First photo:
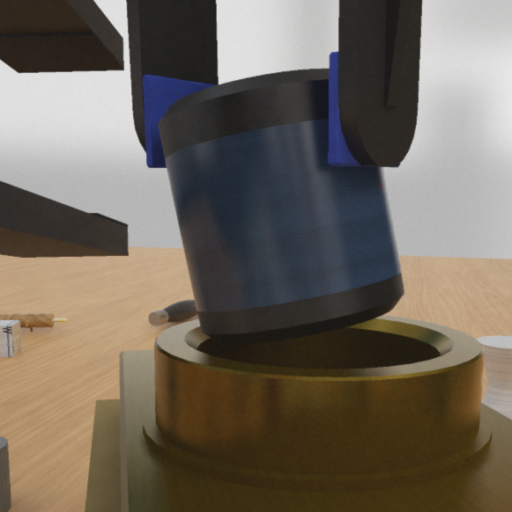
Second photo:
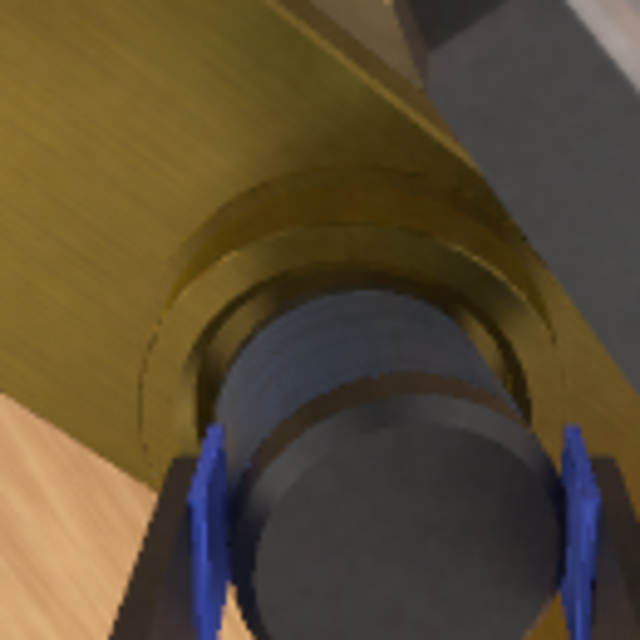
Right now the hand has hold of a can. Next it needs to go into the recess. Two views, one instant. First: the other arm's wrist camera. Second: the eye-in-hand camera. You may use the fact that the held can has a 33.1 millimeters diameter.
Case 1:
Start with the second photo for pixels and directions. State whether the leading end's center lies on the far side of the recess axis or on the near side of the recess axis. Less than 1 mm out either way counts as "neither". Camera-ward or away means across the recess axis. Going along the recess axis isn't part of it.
Near side
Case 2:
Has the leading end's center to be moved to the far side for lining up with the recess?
Yes
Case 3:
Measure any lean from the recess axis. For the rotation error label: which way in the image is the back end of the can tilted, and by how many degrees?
Right, 10°
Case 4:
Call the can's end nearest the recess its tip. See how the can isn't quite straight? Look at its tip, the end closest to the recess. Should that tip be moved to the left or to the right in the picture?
Right
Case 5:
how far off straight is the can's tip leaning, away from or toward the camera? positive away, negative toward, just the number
+6°
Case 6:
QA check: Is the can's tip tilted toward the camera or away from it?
The tip is tilted 6° away from the camera.
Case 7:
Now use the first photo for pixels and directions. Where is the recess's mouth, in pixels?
(318, 336)
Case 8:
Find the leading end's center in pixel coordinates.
(304, 321)
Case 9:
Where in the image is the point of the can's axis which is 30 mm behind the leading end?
(269, 134)
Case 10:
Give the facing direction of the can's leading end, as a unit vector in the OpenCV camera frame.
[0.18, 0.97, 0.14]
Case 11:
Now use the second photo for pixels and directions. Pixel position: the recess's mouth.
(353, 423)
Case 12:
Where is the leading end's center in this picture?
(351, 406)
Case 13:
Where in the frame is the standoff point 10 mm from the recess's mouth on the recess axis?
(350, 467)
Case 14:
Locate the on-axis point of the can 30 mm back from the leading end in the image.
(397, 533)
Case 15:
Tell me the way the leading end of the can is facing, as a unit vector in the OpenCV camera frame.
[-0.18, -0.29, 0.94]
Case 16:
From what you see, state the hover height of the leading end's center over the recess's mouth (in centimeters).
0.31 cm
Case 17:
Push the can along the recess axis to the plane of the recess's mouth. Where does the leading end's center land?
(352, 393)
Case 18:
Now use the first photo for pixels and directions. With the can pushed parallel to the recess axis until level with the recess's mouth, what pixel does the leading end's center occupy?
(304, 340)
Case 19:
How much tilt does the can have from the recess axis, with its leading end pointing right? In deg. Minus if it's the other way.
12
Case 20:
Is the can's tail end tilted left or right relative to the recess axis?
Left
